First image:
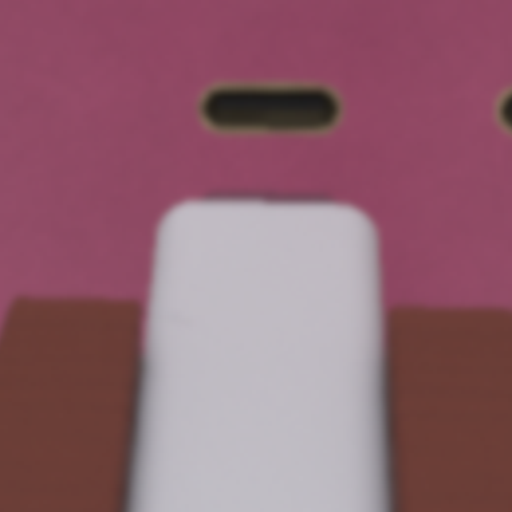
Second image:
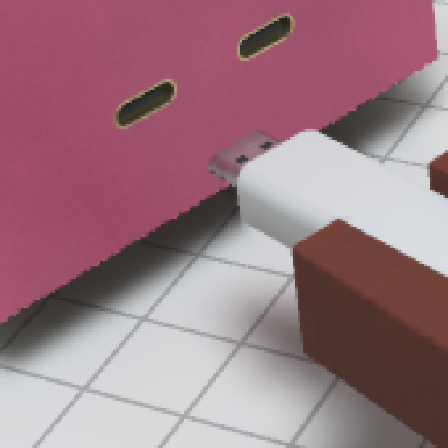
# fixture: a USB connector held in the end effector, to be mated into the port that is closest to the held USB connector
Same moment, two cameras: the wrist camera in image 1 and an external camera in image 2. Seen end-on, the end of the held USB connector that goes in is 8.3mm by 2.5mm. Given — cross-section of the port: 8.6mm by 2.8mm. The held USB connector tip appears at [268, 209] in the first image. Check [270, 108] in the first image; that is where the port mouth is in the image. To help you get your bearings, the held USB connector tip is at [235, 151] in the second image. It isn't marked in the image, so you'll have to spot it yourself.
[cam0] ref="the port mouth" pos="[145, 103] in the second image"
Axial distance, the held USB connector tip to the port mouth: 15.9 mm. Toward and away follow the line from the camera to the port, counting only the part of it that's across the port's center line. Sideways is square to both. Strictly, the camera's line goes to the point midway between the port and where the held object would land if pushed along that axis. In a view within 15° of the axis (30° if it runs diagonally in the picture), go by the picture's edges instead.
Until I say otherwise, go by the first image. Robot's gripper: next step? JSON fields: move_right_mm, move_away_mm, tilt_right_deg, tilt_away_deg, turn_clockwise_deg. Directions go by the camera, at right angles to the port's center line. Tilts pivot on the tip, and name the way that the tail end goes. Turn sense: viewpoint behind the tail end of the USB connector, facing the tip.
{"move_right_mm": 0.0, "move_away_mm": 0.0, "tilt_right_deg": 0, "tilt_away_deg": -1, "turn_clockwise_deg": -1}

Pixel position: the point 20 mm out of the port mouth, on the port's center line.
[267, 238]

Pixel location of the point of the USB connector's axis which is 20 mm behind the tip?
[264, 367]

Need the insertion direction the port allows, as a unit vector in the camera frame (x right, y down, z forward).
[0.01, -0.26, 0.97]

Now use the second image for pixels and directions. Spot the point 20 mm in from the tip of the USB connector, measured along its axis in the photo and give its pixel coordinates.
[362, 220]

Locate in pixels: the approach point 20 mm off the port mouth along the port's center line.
[260, 164]

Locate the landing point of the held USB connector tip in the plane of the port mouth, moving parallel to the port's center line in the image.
[145, 103]

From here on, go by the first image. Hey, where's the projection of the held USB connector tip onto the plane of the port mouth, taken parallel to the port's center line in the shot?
[271, 108]
